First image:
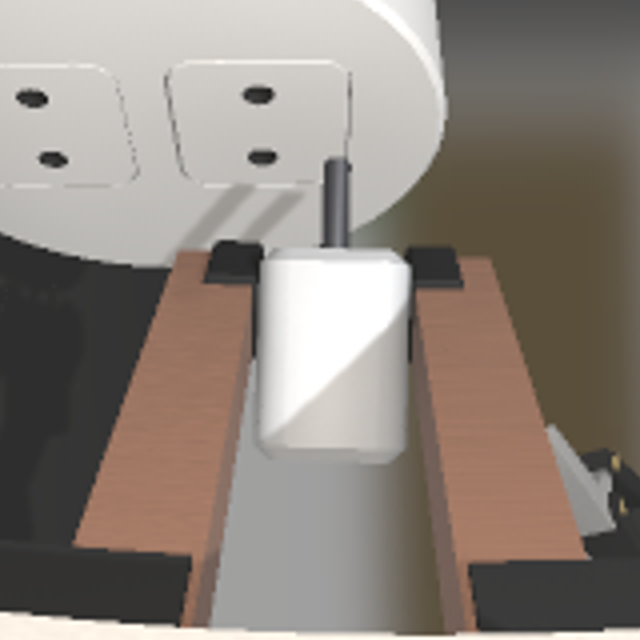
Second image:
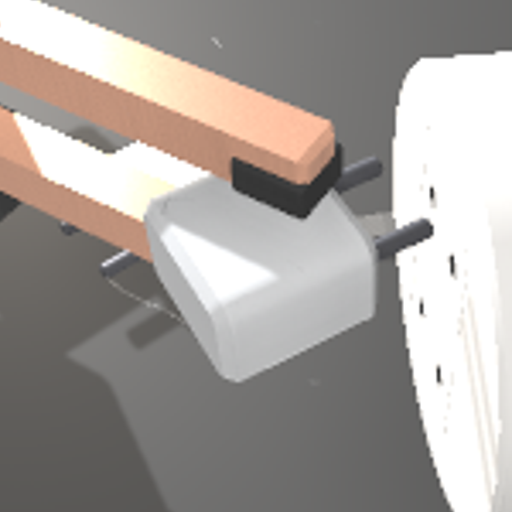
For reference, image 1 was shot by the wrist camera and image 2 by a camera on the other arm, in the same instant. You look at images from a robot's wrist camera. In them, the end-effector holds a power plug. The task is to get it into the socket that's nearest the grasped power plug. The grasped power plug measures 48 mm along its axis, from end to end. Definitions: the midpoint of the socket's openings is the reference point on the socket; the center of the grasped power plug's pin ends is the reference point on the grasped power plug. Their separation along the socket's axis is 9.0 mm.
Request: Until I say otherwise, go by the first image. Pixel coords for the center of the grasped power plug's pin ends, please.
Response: (336, 171)

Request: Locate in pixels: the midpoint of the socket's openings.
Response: (260, 127)

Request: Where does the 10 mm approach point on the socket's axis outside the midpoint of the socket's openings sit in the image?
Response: (260, 176)

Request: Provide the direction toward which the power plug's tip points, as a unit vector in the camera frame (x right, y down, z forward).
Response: [0.03, -0.97, 0.24]

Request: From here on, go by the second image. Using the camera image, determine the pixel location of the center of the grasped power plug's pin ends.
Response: (403, 194)

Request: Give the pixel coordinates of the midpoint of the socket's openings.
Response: (442, 231)

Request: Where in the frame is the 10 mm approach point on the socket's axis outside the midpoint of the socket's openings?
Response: (395, 236)

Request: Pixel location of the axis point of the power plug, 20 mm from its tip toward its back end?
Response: (314, 235)

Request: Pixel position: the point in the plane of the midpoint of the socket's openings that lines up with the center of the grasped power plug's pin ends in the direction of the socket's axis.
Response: (447, 190)

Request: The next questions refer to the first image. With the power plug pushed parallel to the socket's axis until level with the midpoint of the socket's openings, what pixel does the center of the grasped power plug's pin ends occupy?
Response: (334, 127)

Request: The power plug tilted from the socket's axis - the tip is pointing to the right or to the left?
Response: Right

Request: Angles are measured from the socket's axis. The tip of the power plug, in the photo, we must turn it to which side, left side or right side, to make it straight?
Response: left

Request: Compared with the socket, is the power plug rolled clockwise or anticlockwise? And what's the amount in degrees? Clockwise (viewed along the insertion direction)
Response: 0°

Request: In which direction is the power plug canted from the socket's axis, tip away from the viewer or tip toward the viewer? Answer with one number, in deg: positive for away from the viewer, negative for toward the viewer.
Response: -21

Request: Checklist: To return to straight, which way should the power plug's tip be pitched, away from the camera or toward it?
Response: The tip should be pitched 21° away from the camera.

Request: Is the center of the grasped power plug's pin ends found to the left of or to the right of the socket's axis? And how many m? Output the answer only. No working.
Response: Right, 0.0128 m

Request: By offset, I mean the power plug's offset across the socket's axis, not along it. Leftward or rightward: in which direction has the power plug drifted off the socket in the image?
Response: Rightward

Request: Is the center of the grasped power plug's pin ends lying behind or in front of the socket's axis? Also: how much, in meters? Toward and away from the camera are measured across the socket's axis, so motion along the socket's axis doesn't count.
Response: Behind, 0.0003 m

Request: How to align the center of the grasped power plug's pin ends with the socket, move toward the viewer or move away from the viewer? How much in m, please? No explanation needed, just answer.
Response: Toward, 0.0003 m

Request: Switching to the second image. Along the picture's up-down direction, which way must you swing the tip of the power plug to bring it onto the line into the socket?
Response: Downward

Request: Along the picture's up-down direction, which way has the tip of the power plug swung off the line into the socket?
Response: Upward
